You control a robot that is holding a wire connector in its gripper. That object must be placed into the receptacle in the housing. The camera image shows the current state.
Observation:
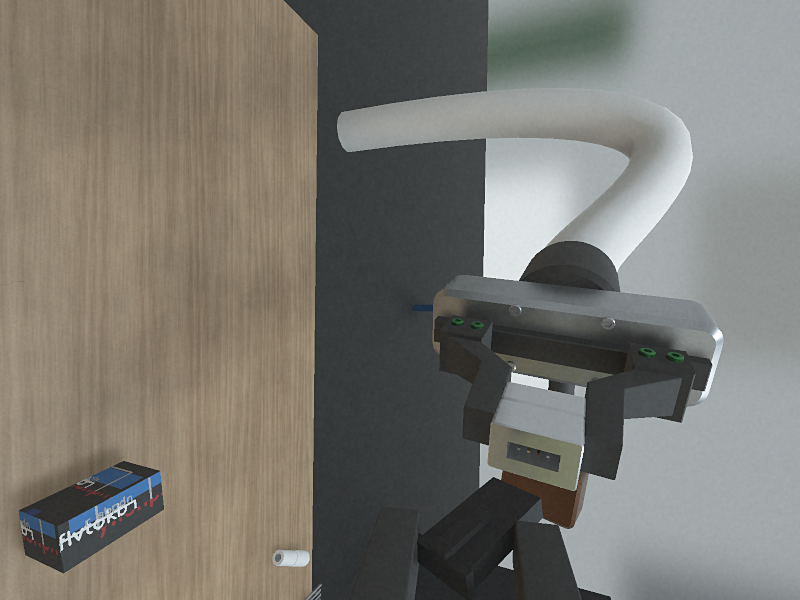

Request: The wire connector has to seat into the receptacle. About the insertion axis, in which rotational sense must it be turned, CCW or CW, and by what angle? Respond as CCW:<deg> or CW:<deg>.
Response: CW:13

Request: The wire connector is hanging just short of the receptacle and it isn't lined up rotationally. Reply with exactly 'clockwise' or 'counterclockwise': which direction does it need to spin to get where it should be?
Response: clockwise

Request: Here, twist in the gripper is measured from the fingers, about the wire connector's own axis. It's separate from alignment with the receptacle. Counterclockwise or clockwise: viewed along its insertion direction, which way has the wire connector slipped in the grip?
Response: It has slipped counterclockwise in the grip.

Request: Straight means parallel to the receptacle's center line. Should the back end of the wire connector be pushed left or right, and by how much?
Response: Right, 24°
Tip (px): (517, 495)
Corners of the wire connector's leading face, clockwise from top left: (494, 476), (541, 497), (543, 516), (496, 494)
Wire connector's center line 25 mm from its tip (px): (446, 561)
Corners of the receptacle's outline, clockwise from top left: (507, 441), (560, 455), (558, 472), (505, 457)
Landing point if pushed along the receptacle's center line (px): (526, 456)
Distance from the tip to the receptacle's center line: 2 mm
